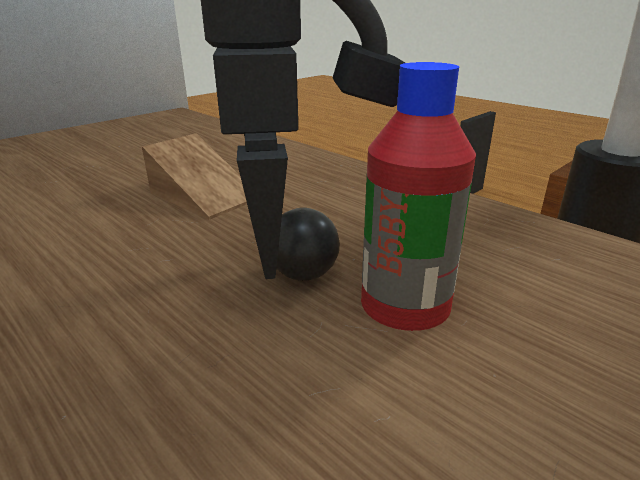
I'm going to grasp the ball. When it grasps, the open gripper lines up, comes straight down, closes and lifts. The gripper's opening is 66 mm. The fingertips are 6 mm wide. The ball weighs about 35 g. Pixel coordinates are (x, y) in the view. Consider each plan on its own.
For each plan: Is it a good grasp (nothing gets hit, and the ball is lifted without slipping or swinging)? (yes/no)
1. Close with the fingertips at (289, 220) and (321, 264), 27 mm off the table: yes
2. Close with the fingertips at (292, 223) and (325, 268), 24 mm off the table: yes
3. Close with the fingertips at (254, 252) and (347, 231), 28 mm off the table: yes
